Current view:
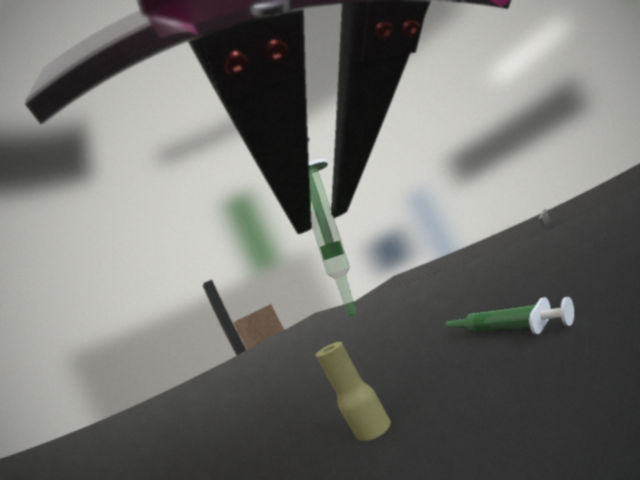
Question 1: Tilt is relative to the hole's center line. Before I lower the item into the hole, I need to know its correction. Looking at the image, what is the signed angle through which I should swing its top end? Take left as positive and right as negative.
9°
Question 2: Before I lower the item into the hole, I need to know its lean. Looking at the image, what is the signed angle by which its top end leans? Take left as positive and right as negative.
-9°
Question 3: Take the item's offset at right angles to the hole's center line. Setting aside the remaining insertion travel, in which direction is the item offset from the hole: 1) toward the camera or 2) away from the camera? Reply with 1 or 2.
2
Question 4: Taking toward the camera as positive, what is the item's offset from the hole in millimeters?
-9.4 mm
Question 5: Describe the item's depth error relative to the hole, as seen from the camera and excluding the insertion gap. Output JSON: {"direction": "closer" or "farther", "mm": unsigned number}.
{"direction": "farther", "mm": 9.4}
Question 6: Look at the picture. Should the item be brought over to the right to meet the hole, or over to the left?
left
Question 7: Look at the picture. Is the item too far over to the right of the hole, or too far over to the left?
right
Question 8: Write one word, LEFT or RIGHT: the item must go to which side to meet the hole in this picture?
LEFT
